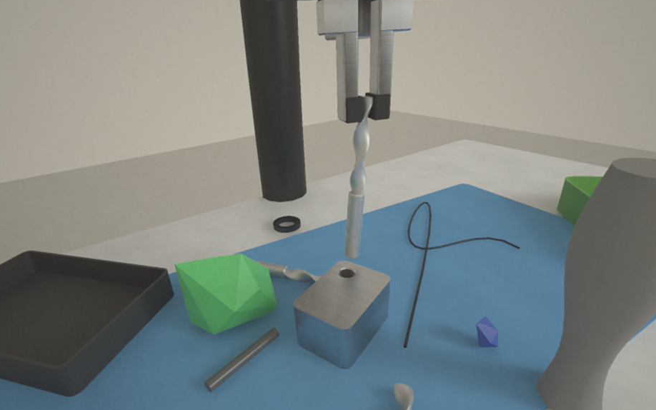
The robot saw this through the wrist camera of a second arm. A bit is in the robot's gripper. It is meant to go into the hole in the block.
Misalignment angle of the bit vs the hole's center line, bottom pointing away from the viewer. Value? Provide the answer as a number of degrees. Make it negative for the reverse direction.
0.3

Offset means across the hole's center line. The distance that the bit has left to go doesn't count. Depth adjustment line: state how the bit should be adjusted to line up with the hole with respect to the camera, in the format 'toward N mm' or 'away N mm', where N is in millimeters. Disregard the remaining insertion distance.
toward 12 mm

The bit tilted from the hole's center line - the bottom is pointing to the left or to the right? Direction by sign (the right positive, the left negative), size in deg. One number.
-4.5

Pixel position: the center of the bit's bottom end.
(351, 255)

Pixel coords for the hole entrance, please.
(346, 272)

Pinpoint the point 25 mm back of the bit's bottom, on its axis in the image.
(353, 228)

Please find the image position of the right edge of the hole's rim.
(354, 272)

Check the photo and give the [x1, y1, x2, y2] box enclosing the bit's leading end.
[345, 251, 357, 258]

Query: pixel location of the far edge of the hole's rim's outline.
(346, 267)

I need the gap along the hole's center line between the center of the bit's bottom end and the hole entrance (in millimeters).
8

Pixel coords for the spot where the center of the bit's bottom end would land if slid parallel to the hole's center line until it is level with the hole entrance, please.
(351, 263)
